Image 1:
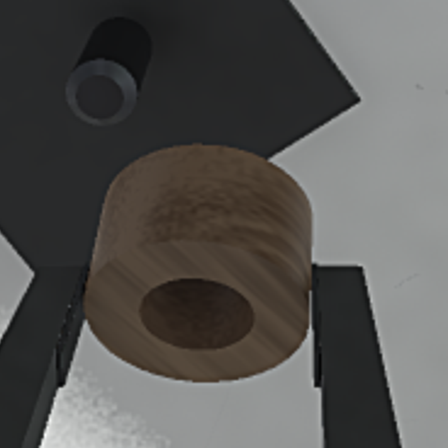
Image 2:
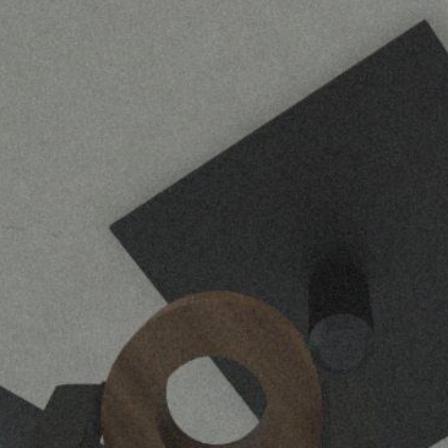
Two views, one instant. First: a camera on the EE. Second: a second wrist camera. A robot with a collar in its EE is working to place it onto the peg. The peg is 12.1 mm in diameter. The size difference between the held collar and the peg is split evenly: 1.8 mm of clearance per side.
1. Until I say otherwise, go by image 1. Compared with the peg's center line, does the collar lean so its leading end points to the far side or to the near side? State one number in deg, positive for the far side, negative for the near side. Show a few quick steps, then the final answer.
If it were straight, the collar would be seen about 28° from end-on
It's seen about 49° from end-on
Its tail end leans 49 - 28 = 21° to the far side, so its leading end points to the near side
=> -21
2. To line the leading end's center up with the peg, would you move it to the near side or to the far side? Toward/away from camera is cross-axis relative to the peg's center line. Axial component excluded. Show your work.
Image 1: leading end at (208, 217), peg at (99, 97)
Image 2: leading end at (217, 392), peg at (342, 349)
Let g be the gap along the axis, d the offset away from image 1's camera, and s the offset to the right in image 1
s ≈ 21.4 mm
In image 1 it looks 10.5 mm out along the axis: 0.41 g + 0.91 d - 0.12 s = 10.5
In image 2 it looks 5.3 mm out along the axis: 0.48 g - 0.83 d - 0.29 s = 5.3
Solving: g = 27.4 mm, d = 2.0 mm
=> near side
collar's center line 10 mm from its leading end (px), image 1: (202, 271)
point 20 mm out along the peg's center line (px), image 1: (79, 147)
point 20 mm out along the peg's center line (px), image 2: (346, 410)
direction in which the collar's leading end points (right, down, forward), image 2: [-0.03, 0.10, 0.99]
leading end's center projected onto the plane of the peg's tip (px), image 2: (228, 310)
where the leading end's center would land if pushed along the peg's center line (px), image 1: (220, 139)
